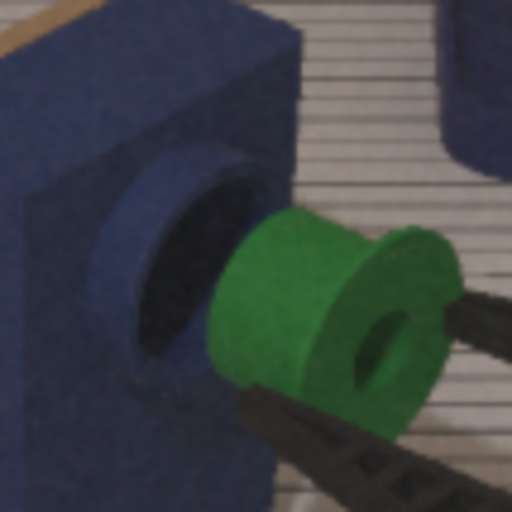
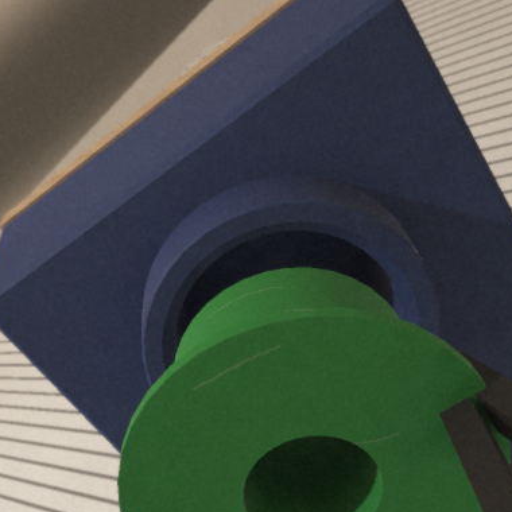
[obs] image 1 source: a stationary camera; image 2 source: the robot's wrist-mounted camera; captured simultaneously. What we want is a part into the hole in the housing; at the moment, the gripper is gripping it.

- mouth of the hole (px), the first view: (210, 278)
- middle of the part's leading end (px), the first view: (269, 295)
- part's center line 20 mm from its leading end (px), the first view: (362, 341)
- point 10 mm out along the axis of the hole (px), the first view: (256, 301)
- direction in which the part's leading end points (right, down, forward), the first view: [-0.72, -0.42, 0.55]
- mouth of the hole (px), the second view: (290, 346)
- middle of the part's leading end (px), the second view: (292, 380)
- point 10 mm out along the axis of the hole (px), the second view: (299, 382)
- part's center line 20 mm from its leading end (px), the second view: (308, 470)
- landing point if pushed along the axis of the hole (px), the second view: (281, 334)
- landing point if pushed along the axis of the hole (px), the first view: (211, 266)
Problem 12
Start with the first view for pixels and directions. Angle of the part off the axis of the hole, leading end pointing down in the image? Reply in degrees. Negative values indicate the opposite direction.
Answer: 0
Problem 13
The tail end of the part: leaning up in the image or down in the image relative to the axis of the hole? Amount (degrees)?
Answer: 0 deg
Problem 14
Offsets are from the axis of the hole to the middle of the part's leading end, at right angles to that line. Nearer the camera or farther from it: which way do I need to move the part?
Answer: Farther from it.
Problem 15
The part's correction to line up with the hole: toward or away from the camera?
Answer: Away
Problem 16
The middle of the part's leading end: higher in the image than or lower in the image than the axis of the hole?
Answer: higher
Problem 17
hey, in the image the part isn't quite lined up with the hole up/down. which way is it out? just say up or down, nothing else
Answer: up
